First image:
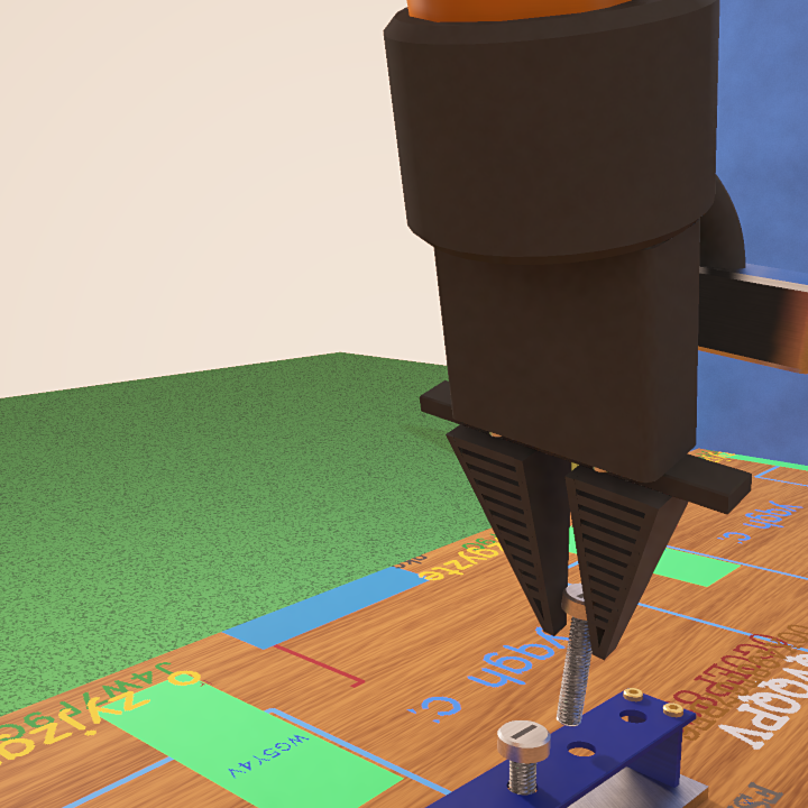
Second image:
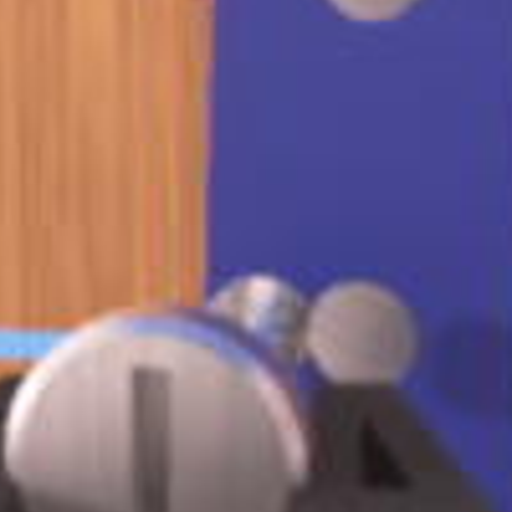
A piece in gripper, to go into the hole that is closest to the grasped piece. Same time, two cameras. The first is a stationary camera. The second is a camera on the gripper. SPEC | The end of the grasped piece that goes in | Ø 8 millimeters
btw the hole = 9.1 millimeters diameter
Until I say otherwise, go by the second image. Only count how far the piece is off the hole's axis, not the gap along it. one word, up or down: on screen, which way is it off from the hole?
up
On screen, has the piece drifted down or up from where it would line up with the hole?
Up
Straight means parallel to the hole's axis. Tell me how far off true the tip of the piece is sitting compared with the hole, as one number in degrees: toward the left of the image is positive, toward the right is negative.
7°
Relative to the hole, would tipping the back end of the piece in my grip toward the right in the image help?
No
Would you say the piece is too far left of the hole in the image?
Yes
